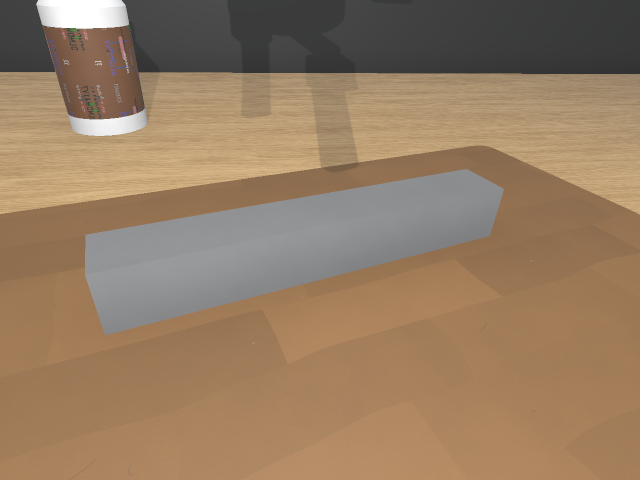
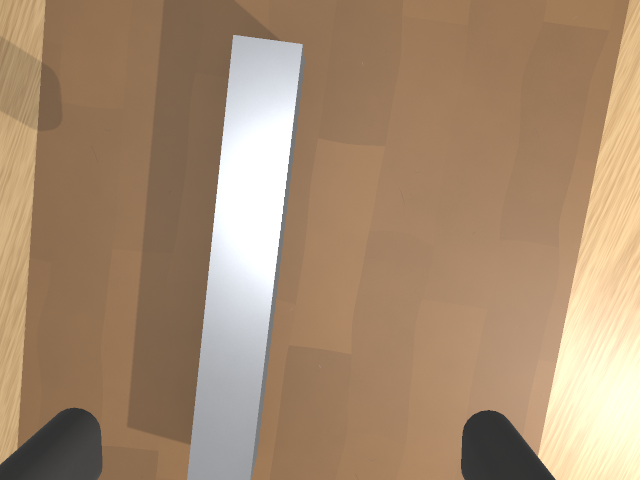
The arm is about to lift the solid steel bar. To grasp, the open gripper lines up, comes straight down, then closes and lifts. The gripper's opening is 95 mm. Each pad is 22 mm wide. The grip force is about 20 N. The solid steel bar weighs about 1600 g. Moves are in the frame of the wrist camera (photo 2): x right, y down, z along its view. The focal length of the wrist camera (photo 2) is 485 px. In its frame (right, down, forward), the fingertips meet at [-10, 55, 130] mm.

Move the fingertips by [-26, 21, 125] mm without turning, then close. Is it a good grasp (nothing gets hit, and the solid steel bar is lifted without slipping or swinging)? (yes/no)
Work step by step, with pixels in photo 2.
Open fingertips: [161, 383] and [342, 384]
Their height above the table: 10 mm
Way in: clear.
The fingers overlap it by 22 mm from their tips.
Width at the pads: 31 mm
Once gripped, the pads press on it about 5° from head-on.
Weight: about 1600 g
Center of mass: [246, 269], 64 mm horizontally from the middle of where it's gripped
That's more twist than the pads can resist.
Answer: no

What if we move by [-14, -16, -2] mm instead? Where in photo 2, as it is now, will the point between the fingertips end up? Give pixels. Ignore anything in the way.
[227, 389]

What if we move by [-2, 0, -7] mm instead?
[273, 457]
